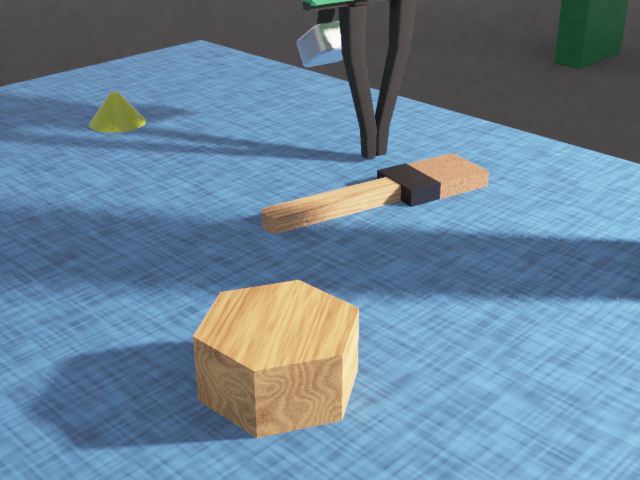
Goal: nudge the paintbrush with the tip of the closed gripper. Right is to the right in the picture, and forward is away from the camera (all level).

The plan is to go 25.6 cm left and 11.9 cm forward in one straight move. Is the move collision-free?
No
